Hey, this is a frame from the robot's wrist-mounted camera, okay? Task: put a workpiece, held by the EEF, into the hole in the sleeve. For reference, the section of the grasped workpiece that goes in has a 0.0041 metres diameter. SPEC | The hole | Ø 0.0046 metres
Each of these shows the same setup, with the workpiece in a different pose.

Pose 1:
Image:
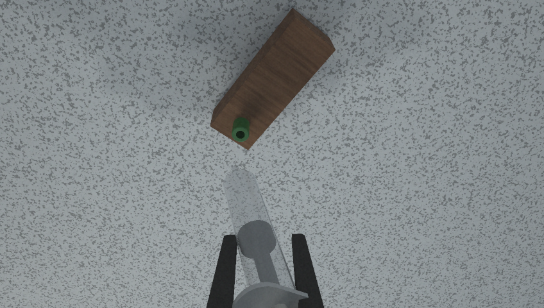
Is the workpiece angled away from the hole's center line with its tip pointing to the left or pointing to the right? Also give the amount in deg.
Left, 13 degrees
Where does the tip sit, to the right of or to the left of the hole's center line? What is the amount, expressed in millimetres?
Left, 1.0 mm
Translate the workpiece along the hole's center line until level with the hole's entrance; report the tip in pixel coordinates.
(238, 134)

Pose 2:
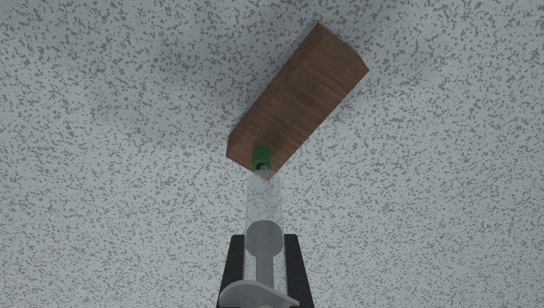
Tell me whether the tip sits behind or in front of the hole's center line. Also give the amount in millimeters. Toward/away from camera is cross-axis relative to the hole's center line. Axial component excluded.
In front, 0.1 mm
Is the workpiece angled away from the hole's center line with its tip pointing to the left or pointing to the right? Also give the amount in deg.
0 degrees
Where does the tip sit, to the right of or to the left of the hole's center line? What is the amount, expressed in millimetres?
Right, 1.3 mm
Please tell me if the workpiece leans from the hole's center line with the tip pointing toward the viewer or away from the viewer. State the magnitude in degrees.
0 degrees
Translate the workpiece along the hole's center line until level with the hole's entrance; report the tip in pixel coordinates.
(263, 166)

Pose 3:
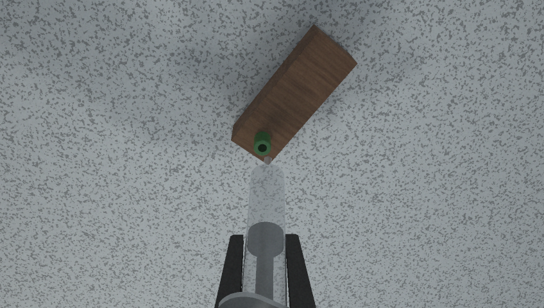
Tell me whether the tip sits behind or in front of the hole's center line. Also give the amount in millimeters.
In front, 7.7 mm
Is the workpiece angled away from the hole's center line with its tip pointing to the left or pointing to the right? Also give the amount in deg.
Right, 2 degrees
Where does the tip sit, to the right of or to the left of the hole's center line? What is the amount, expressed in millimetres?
Right, 2.6 mm
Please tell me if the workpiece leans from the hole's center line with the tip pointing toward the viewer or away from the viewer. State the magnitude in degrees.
Toward, 11 degrees
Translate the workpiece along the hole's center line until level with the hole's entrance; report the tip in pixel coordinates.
(267, 134)

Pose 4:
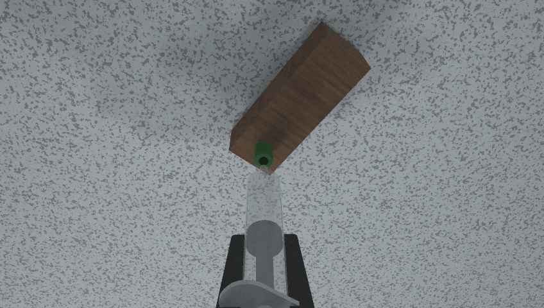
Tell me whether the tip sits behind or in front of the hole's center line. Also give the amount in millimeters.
0.0 mm
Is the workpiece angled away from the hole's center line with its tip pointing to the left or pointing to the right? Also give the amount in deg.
0 degrees
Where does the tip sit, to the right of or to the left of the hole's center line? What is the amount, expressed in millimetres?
0.0 mm
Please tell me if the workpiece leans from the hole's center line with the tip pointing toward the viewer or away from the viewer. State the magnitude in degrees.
0 degrees
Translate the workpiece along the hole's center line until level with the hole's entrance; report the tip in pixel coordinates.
(263, 161)

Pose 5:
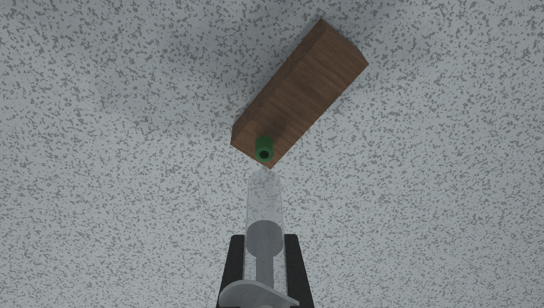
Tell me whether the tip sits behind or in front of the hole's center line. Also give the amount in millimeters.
Behind, 0.1 mm
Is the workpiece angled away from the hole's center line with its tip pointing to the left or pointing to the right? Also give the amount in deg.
0 degrees
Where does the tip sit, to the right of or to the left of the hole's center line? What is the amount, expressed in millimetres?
Left, 0.1 mm
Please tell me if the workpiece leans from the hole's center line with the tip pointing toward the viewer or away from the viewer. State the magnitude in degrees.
0 degrees
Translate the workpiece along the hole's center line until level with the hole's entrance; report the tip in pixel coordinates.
(263, 155)

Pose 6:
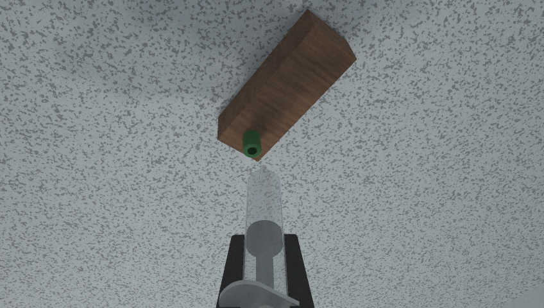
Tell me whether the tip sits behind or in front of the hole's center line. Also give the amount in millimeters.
Behind, 0.6 mm
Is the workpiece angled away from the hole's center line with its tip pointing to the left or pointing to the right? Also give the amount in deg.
Right, 3 degrees
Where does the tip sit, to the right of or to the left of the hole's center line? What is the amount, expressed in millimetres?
Right, 4.7 mm
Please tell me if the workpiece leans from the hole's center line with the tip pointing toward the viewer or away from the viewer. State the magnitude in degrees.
Away, 7 degrees
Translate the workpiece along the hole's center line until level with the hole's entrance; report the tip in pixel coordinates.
(262, 151)

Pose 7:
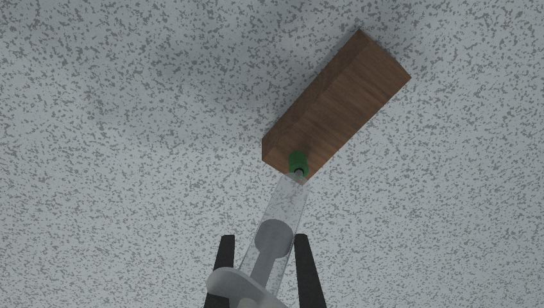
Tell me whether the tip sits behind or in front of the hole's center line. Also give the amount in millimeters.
Behind, 0.1 mm
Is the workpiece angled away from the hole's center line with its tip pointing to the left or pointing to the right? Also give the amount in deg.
Right, 16 degrees
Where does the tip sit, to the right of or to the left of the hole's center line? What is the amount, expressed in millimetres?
Right, 0.1 mm
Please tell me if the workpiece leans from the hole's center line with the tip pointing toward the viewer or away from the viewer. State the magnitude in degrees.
Away, 5 degrees
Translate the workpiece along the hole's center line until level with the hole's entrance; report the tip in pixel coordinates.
(299, 172)

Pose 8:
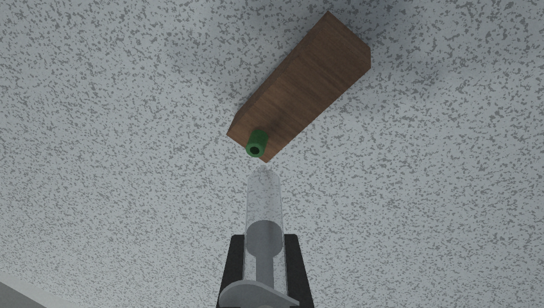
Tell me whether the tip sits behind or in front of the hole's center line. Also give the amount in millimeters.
Behind, 1.5 mm
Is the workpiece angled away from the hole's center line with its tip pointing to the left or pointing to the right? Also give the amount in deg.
Left, 10 degrees
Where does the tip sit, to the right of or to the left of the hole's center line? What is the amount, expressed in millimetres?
Right, 6.4 mm
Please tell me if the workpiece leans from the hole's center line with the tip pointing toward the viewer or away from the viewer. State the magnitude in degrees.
Away, 9 degrees
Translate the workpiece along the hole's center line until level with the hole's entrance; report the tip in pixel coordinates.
(266, 157)
